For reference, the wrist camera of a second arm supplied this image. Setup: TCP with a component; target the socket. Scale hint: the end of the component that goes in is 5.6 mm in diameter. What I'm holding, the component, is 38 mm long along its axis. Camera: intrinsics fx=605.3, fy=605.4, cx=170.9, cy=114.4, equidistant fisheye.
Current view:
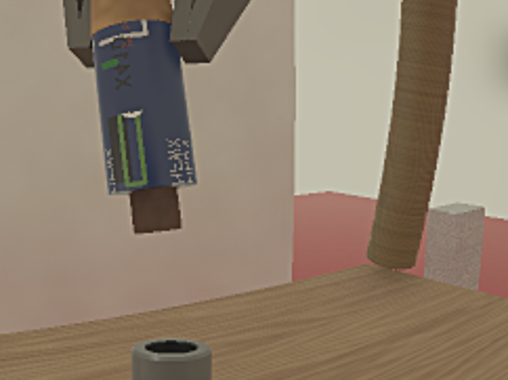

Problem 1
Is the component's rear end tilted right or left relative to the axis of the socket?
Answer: left
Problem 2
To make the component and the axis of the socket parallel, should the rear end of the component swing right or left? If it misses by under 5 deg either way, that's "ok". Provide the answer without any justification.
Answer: right
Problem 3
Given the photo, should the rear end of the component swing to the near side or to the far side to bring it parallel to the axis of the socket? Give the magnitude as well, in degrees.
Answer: near side, 3.4 deg
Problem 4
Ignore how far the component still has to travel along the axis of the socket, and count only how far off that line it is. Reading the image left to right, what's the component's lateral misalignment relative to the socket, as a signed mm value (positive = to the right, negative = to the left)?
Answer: -1.5 mm
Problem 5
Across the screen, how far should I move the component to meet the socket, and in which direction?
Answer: 1.5 mm to the right
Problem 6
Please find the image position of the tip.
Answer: (158, 231)
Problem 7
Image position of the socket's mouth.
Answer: (171, 347)
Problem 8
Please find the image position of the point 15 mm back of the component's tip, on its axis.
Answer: (142, 104)
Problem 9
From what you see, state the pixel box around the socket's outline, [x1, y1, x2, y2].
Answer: [146, 340, 196, 353]
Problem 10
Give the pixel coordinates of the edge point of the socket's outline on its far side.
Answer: (171, 340)
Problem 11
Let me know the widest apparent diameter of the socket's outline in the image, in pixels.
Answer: 50 px
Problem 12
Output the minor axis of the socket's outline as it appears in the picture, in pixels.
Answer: 13 px
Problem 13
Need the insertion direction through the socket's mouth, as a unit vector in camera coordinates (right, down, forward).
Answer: [0.00, 0.99, -0.12]
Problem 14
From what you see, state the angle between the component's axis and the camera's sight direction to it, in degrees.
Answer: 89.4 deg
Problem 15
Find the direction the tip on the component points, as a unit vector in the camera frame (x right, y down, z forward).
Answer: [0.13, 0.98, -0.18]
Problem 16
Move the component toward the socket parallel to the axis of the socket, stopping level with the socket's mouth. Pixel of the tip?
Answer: (158, 346)
